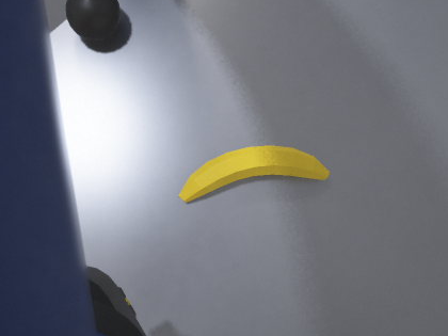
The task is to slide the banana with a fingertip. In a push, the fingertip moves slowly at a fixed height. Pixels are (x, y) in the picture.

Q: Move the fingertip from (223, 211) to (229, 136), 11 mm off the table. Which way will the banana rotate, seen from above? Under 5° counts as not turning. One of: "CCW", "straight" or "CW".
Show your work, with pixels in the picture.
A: In the picture, it goes mostly up.
The center of mass is at (252, 167).
The push's line passes left of the center of mass.
Pushing up, left of the center of mass, turns it clockwise.
Answer: CW
